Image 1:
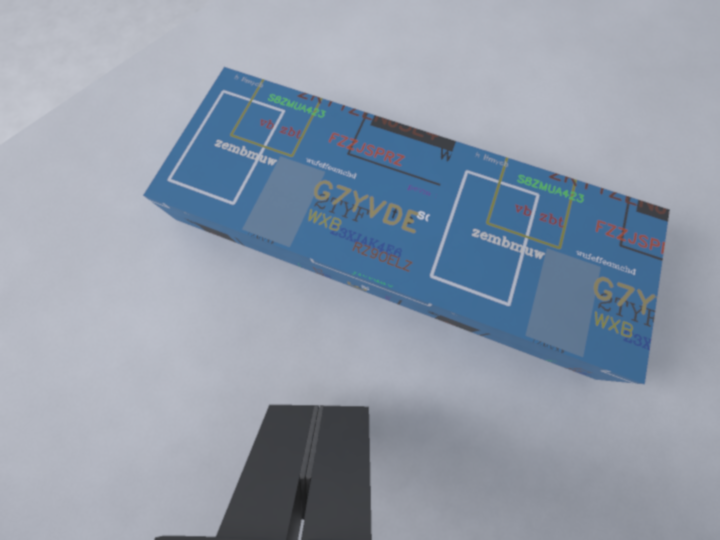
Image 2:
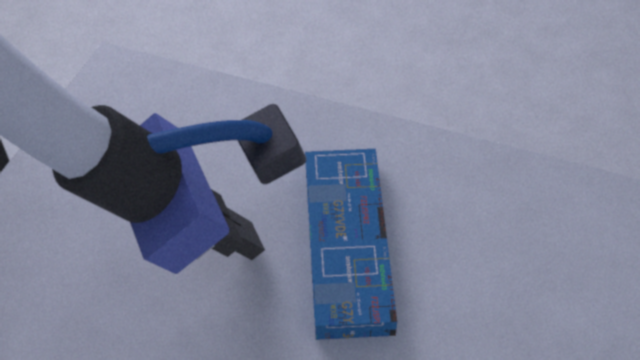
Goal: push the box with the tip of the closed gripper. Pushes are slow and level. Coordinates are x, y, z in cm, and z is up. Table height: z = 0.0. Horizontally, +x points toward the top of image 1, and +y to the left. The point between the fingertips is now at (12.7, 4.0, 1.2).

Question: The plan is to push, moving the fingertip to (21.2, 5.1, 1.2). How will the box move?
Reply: It slides, and turns clockwise by about 25° (seen from above).

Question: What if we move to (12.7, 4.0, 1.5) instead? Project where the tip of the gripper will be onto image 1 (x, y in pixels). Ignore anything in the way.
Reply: (318, 425)

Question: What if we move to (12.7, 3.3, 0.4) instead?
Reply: (344, 418)

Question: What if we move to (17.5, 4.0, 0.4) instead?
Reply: (326, 281)
